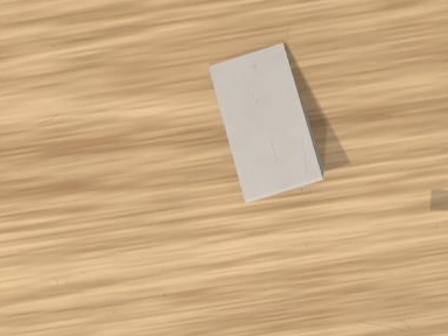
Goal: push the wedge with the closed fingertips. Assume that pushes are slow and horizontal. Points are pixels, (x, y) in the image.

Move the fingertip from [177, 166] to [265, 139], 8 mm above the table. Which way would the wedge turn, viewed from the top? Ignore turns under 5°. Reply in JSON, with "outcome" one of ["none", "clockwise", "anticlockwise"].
{"outcome": "none"}
